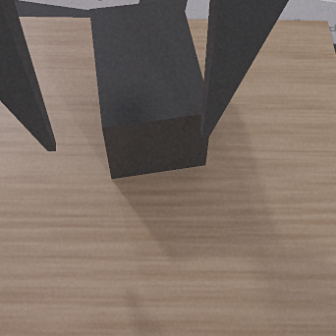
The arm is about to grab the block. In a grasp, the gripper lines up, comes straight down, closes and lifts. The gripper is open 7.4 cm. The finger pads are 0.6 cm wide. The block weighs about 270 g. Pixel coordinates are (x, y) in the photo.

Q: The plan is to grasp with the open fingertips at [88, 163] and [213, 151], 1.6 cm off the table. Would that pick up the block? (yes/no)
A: yes
